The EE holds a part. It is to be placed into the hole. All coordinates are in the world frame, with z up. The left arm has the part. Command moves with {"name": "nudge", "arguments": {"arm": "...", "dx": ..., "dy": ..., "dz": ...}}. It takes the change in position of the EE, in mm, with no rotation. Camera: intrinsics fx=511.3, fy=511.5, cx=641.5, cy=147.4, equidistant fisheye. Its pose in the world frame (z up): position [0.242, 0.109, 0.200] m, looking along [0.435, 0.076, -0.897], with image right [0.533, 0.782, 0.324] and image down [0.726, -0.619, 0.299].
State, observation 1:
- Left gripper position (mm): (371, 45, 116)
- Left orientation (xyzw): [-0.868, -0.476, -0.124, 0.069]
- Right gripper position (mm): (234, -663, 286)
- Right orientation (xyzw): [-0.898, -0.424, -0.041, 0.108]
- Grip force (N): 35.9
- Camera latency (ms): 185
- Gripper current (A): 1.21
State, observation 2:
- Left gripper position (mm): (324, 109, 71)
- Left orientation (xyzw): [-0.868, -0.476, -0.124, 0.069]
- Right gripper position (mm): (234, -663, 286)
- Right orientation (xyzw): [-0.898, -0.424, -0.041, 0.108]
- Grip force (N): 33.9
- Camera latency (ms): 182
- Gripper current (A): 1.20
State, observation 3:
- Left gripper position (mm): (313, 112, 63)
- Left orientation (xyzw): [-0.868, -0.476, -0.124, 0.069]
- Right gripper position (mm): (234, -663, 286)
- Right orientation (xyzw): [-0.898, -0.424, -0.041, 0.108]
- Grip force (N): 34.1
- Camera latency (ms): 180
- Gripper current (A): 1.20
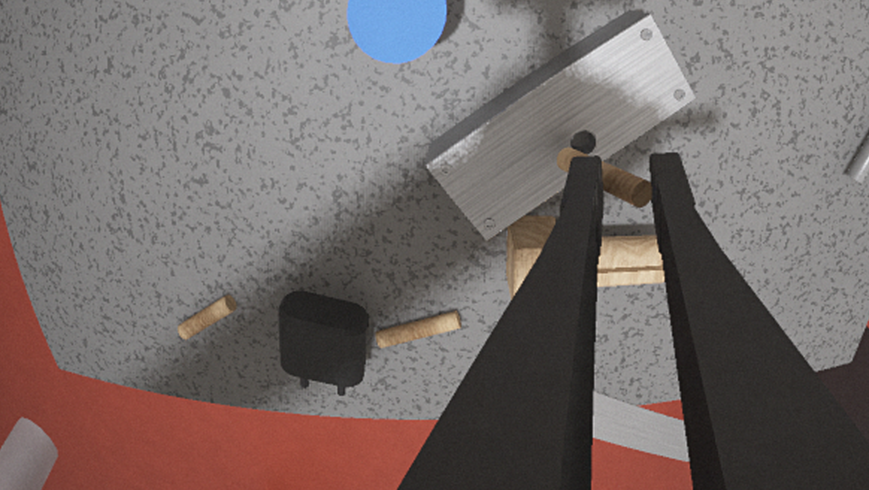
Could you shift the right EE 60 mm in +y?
{"name": "nudge", "arguments": {"arm": "right", "dx": 0, "dy": 60, "dz": 0}}

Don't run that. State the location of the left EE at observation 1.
(371, 45, 116)

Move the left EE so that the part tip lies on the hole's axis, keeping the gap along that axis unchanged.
{"name": "nudge", "arguments": {"arm": "left", "dx": 3, "dy": 8, "dz": 0}}
